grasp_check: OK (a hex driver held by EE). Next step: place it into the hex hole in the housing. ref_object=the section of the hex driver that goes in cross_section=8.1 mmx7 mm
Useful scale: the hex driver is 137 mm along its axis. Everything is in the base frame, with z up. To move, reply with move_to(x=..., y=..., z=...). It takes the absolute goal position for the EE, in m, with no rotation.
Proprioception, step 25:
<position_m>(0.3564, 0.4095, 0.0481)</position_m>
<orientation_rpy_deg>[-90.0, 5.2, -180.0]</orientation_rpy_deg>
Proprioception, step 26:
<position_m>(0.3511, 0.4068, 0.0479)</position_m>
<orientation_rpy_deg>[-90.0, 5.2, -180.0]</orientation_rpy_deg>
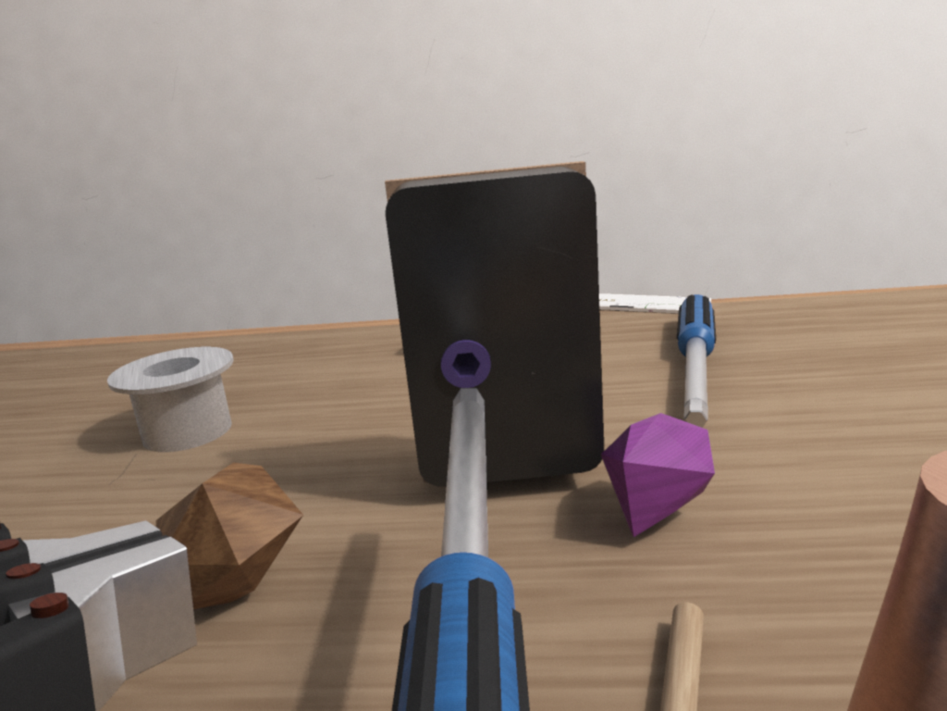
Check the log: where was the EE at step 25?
(0.3564, 0.4095, 0.0481)
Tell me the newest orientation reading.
[-90.0, 5.2, -180.0]
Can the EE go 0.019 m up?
move_to(x=0.3511, y=0.4068, z=0.0669)
